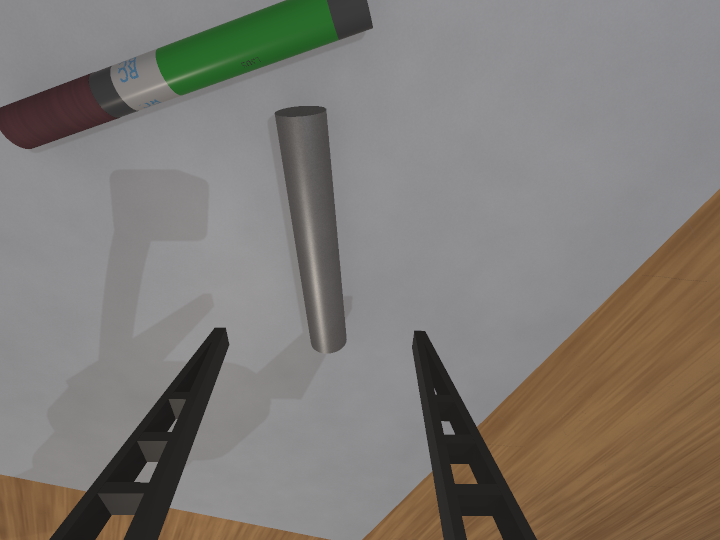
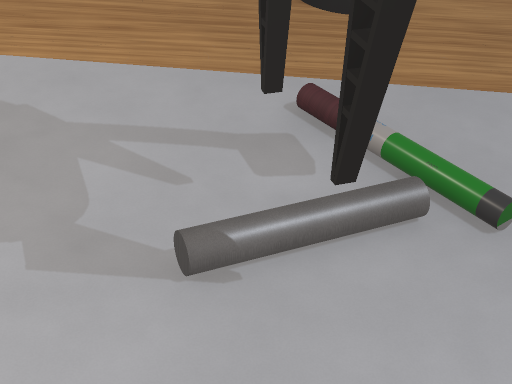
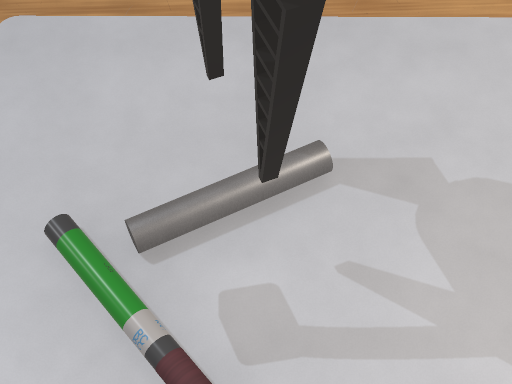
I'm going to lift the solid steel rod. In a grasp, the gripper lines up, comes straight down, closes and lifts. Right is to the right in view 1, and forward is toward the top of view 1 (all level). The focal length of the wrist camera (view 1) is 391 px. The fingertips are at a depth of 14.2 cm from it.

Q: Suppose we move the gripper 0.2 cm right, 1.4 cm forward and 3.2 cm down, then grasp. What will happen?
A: The fingers miss it, and close on air.

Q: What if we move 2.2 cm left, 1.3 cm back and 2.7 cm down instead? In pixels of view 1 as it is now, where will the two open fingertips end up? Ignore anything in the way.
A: (198, 317) and (352, 319)

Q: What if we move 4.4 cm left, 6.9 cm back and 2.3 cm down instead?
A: (177, 407) and (310, 409)

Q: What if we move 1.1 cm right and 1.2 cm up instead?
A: (250, 361) and (450, 363)

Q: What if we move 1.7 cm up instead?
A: (212, 373) and (419, 376)
